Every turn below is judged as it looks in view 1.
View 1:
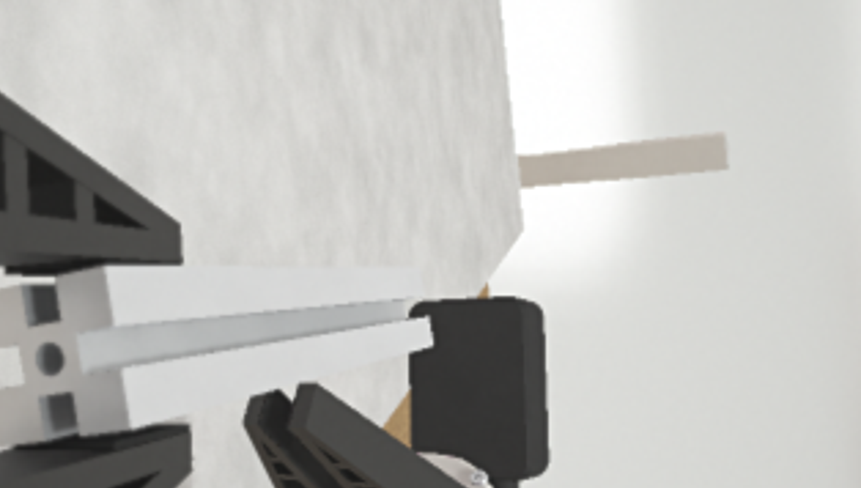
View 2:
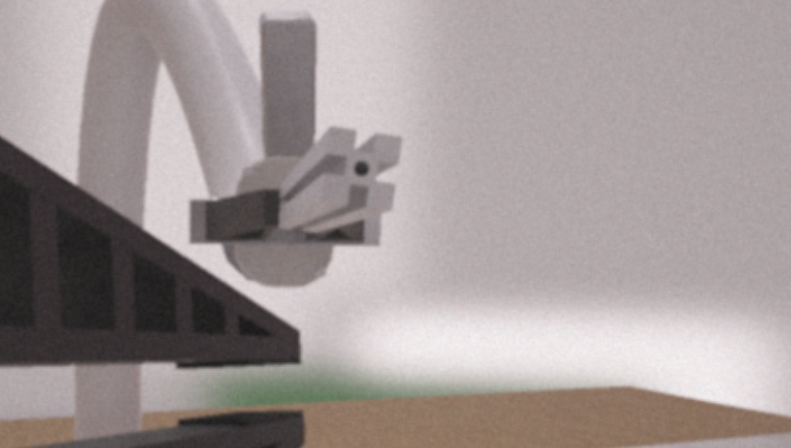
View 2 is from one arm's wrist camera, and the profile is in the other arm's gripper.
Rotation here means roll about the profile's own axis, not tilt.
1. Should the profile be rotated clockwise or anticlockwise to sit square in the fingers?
Clockwise
